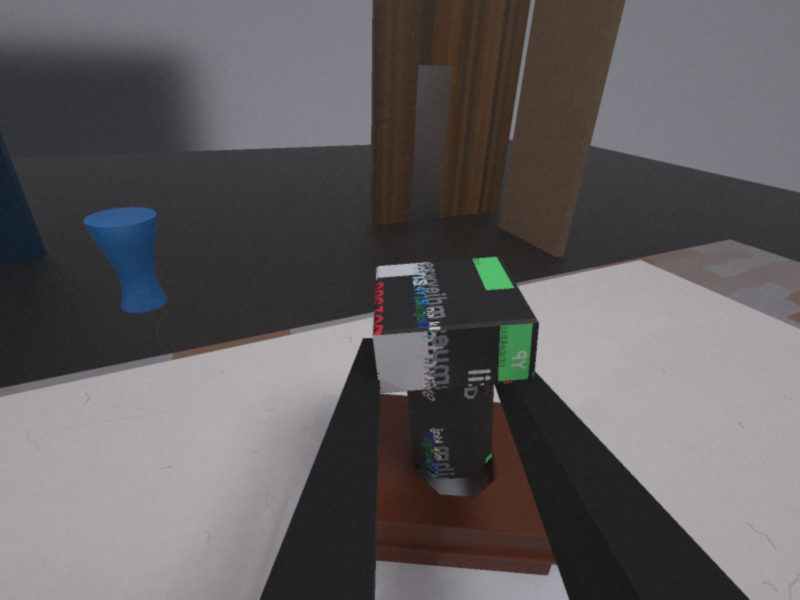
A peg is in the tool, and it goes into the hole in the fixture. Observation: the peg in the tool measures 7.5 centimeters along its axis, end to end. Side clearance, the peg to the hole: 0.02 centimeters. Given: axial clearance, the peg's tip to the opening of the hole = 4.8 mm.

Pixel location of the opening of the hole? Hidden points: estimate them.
[454, 460]
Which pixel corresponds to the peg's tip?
[450, 448]
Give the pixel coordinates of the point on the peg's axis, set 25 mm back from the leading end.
[449, 402]
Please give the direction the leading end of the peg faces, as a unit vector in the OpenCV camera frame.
[0.08, 0.88, 0.47]
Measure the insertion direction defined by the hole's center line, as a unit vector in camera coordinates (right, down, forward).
[-0.04, 0.87, 0.48]
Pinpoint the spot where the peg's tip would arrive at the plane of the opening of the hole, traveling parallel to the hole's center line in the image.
[449, 456]
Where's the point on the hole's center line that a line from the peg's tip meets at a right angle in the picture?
[456, 452]
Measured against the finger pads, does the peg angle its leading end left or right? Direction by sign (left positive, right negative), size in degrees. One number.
-6
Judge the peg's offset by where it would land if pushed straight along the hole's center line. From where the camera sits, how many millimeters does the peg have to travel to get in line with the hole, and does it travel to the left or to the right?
2.6 mm, to the right
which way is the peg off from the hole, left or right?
left
